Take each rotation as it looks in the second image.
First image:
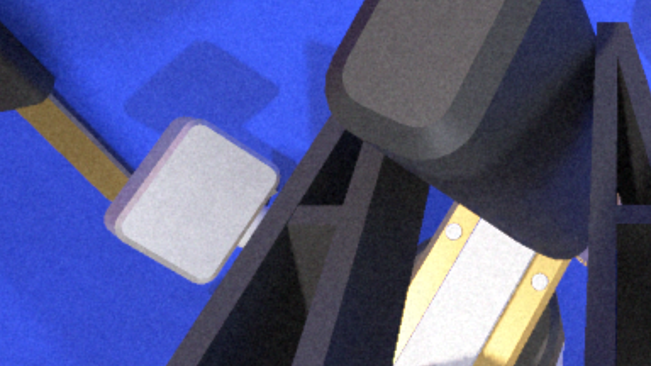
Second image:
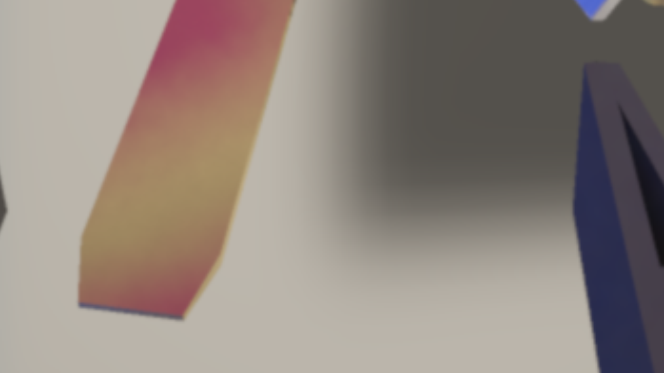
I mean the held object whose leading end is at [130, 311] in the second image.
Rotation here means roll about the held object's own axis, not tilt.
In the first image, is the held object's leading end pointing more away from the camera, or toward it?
away
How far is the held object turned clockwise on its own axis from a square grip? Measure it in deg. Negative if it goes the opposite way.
-25
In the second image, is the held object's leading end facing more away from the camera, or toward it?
toward
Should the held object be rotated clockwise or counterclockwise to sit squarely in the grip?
clockwise
